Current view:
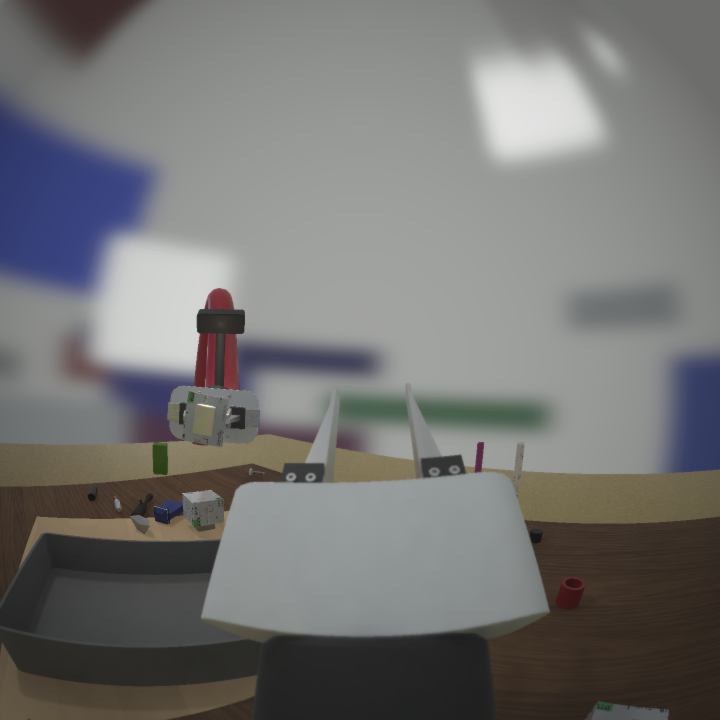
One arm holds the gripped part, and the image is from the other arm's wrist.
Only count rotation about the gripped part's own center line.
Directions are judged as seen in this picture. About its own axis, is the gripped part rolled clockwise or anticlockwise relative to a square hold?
Clockwise

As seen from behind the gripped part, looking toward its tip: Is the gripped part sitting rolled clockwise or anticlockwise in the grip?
Anticlockwise

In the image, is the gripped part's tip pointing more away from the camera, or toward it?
Toward
